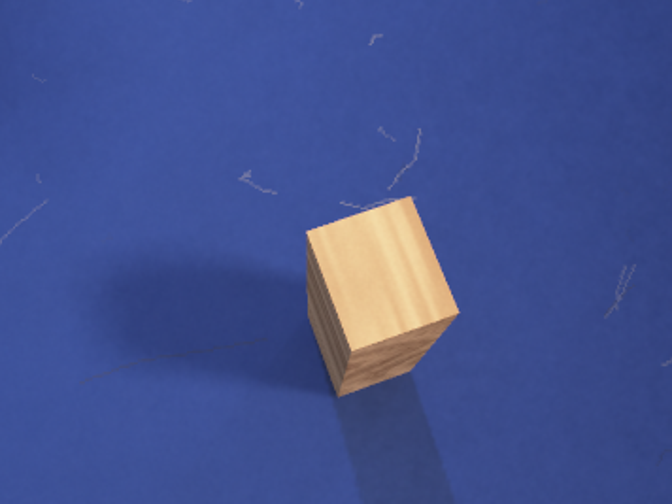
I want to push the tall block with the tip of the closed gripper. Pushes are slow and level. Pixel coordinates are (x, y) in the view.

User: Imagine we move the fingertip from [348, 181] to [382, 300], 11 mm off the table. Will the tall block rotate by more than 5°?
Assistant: Yes
